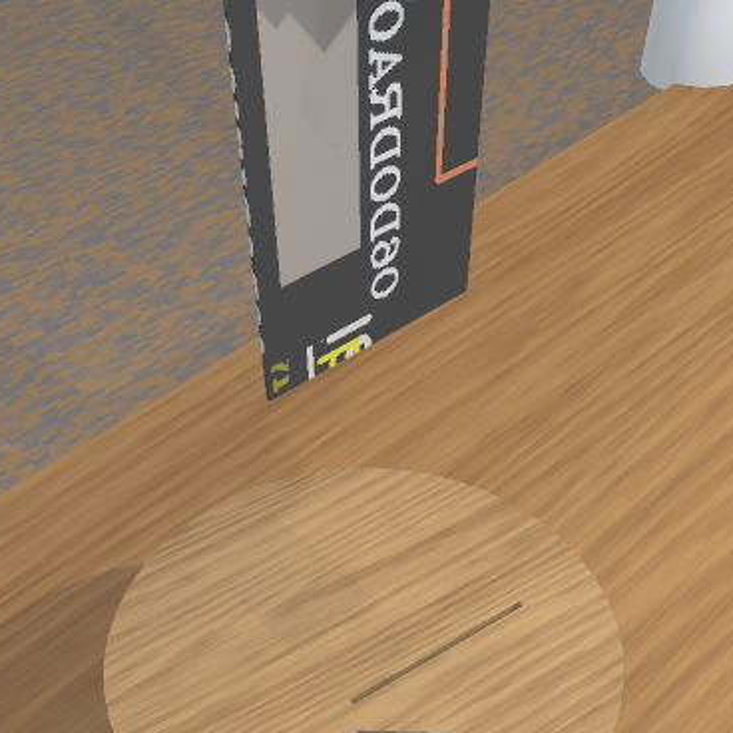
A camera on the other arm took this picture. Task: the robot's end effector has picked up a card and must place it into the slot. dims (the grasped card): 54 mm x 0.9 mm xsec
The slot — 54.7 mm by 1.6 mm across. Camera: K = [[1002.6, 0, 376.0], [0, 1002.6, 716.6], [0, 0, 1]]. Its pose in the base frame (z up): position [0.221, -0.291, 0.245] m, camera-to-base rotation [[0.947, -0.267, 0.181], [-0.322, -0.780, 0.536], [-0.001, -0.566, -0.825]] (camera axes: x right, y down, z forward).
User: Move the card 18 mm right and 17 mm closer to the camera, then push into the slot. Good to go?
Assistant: Not yet. Roll the card 7° clockwise, as seen from its rear end. Then make that move, and push it straight in.
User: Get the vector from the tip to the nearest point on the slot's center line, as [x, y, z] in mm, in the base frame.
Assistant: [10.2, -22.1, 0.0]
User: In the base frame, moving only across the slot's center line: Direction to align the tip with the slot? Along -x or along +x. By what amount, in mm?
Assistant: +x, 10 mm
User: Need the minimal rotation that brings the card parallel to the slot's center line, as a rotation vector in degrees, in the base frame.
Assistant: [0, 0, 0]
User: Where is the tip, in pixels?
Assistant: [371, 343]
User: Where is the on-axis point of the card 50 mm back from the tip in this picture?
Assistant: [370, 74]
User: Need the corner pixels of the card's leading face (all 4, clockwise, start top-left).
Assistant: [272, 397], [459, 292], [462, 294], [275, 399]
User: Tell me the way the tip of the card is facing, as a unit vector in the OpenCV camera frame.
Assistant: [0.00, 0.57, 0.82]
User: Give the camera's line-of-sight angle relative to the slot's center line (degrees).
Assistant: 38°
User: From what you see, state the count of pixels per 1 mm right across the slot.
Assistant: 3.9
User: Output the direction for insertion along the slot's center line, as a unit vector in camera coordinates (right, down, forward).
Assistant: [0.00, 0.57, 0.82]
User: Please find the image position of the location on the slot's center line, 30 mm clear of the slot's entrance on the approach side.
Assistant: [444, 570]
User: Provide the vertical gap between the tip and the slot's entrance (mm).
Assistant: 78 mm
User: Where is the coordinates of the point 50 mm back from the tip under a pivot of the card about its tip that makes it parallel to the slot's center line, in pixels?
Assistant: [370, 74]
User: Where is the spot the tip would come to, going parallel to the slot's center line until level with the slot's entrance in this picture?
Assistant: [373, 598]
